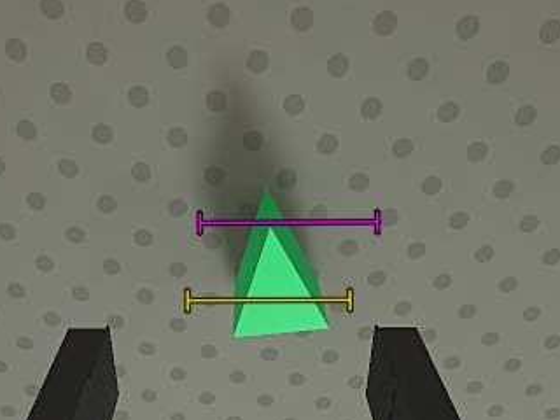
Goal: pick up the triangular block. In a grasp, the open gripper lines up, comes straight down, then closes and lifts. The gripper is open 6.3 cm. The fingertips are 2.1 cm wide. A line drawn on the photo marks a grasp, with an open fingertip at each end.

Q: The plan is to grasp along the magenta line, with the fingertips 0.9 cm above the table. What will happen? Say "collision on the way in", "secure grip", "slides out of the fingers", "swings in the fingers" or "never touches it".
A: secure grip
